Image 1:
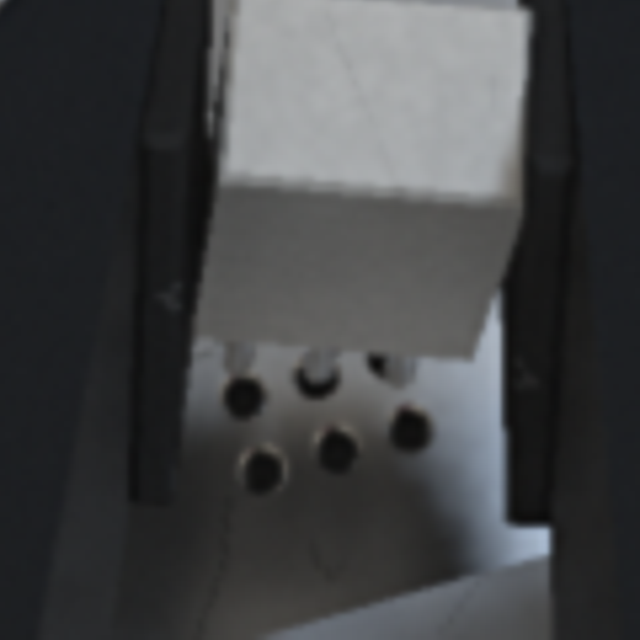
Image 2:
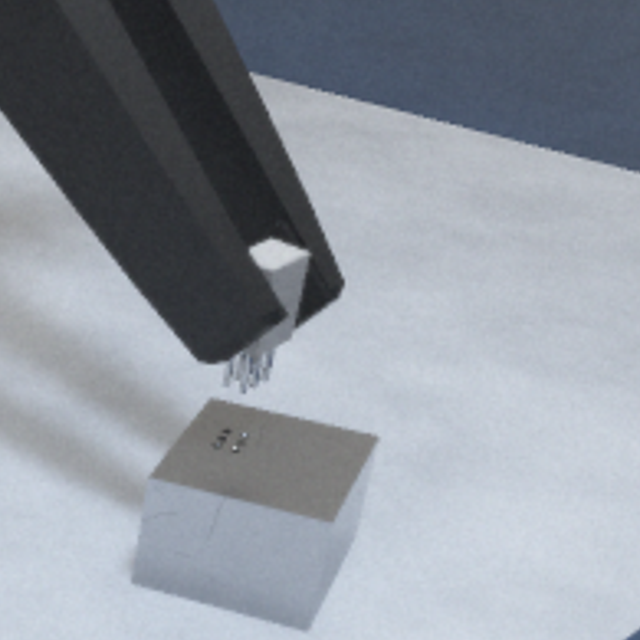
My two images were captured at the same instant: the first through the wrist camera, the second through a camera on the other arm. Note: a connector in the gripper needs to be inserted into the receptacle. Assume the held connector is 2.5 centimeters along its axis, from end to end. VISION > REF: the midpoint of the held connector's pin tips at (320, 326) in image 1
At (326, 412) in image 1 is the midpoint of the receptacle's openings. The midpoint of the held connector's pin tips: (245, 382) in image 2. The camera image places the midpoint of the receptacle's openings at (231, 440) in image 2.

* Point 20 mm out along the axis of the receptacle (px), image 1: (338, 270)
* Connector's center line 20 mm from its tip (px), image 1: (365, 142)
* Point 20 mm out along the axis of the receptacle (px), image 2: (250, 337)
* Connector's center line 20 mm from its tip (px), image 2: (266, 279)
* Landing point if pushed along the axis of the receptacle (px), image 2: (234, 440)
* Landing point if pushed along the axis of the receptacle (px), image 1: (314, 403)

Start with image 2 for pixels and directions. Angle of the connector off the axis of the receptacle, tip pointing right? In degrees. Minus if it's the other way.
-0.7

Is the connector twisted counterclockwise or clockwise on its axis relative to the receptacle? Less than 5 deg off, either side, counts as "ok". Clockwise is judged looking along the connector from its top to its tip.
Clockwise

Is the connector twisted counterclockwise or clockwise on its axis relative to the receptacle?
Clockwise

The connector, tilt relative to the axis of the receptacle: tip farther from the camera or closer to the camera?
Farther

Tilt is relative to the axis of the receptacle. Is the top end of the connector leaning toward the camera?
Yes

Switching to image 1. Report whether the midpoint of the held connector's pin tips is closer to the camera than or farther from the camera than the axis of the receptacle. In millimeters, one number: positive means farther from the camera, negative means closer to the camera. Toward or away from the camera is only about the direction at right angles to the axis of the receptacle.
0.3
